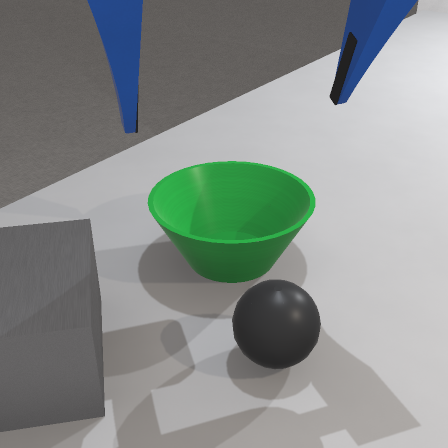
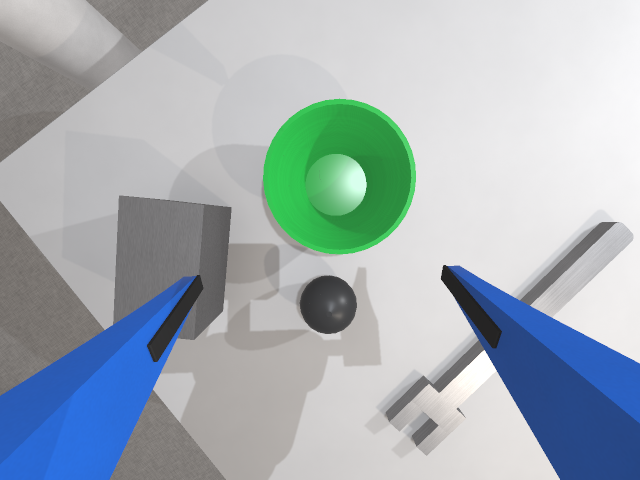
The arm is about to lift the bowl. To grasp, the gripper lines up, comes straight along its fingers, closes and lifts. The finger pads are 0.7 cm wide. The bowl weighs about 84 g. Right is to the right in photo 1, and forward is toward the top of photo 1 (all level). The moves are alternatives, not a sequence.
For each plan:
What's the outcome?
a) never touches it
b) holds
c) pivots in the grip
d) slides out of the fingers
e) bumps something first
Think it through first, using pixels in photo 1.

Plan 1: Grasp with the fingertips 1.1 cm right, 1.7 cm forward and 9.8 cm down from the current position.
Open fingertips: (171, 271) and (331, 238)
Their height above the table: 2.7 cm
Way in: clear.
The fingers overlap it by 2.2 cm from their tips.
They meet a corner or a slope.
That's too steep for friction to hold.
Answer: d

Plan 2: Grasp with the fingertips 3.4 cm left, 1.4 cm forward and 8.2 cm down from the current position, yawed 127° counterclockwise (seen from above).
Open fingertips: (113, 211) and (256, 263)
Their height above the table: 4.3 cm
Way in: clear.
The fingers overlap it by 0.5 cm from their tips.
They meet a corner or a slope.
That's too steep for friction to hold.
Answer: d
